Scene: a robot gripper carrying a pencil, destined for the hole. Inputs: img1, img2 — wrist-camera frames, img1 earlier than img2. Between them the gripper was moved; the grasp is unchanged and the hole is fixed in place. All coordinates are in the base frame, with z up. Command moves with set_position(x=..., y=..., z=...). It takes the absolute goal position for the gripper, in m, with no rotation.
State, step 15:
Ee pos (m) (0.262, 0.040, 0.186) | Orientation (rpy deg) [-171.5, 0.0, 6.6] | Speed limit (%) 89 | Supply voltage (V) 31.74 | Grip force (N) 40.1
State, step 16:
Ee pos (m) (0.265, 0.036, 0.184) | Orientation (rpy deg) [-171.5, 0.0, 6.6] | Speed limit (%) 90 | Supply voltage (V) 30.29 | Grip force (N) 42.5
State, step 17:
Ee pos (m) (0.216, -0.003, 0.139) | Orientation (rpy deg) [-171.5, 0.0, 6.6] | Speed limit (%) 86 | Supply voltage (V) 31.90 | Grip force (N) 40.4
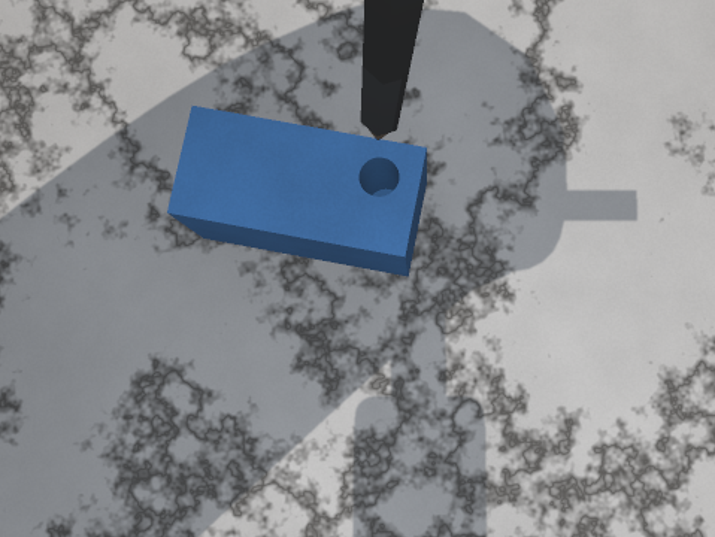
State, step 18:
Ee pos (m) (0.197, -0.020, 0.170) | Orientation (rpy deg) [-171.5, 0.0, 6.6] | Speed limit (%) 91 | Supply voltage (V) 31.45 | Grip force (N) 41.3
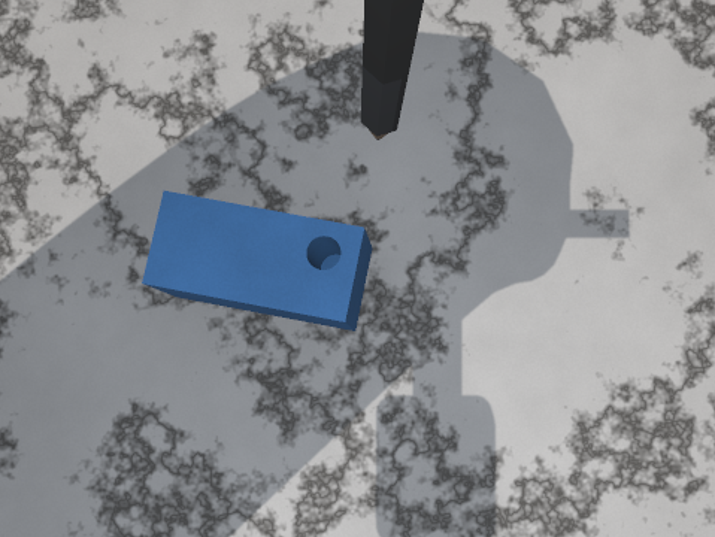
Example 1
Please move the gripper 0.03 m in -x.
set_position(x=0.167, y=-0.020, z=0.170)
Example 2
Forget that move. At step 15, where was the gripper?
(0.262, 0.040, 0.186)
